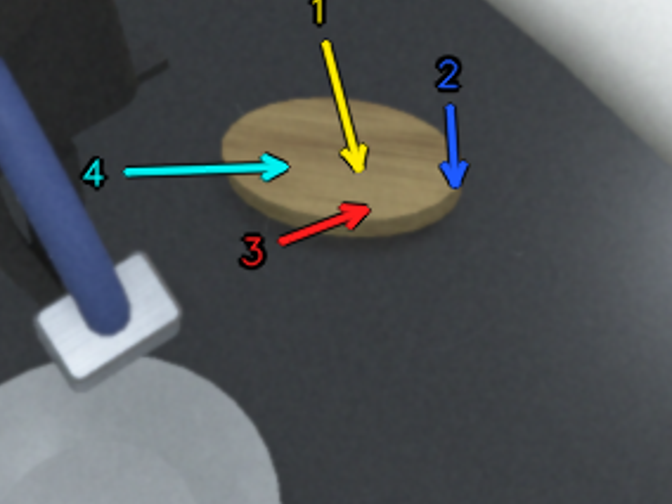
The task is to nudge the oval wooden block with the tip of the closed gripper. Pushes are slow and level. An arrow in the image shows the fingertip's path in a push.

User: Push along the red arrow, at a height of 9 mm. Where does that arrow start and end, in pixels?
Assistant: From (282, 241) to (364, 209)

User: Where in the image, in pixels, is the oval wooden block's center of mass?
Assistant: (342, 165)

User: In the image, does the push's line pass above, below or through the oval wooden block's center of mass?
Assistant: Below it

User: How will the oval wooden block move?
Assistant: It slides, and turns counterclockwise by about 25° (seen from above).
